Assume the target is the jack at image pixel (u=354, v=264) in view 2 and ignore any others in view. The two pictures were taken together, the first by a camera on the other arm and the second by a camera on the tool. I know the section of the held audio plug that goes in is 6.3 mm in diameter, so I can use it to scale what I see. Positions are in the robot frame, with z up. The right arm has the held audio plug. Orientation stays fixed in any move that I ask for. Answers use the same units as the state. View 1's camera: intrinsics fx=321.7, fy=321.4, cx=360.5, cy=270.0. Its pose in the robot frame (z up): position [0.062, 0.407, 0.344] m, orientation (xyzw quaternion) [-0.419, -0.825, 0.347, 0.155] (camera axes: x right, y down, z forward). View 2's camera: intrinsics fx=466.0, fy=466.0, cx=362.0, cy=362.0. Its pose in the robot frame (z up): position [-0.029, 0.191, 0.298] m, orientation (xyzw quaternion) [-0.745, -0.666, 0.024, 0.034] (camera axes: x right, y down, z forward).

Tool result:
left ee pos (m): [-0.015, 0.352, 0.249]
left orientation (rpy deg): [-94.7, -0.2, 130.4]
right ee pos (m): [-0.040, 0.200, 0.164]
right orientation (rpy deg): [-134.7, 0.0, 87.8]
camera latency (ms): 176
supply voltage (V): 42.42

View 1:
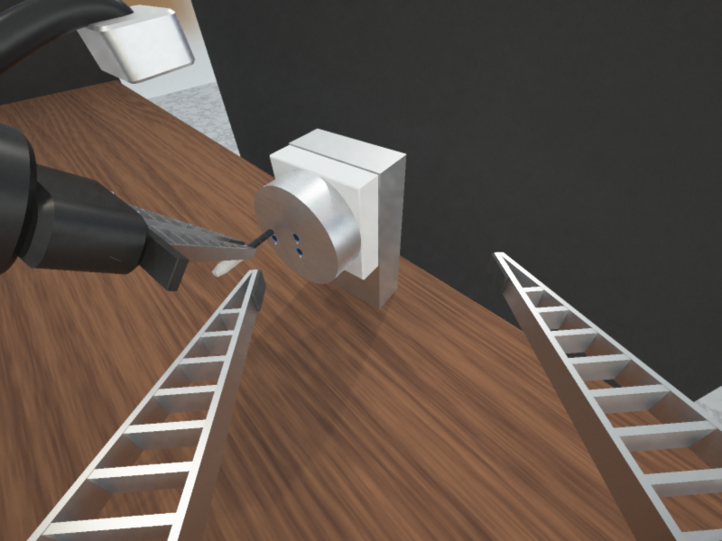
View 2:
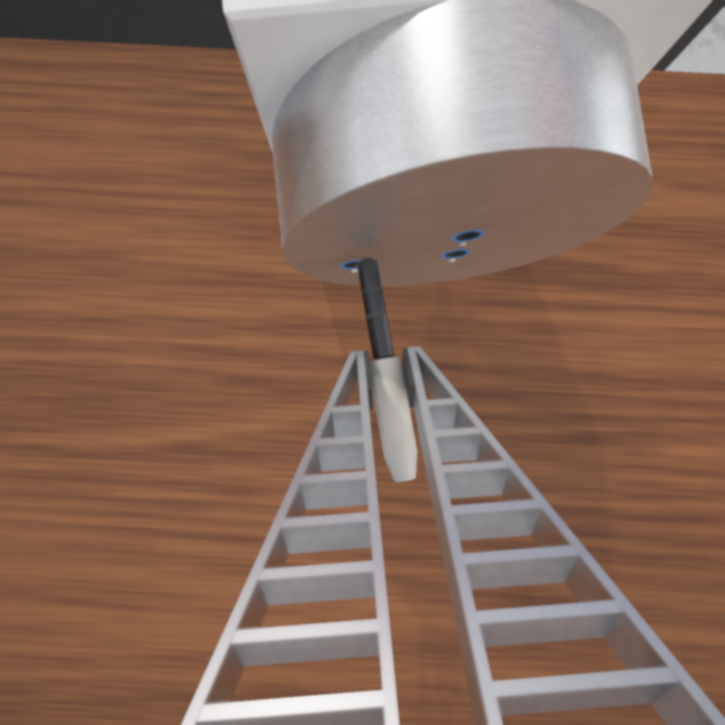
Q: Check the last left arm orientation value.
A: [-94.7, -0.2, 130.4]
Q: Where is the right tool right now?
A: [-0.040, 0.200, 0.164]
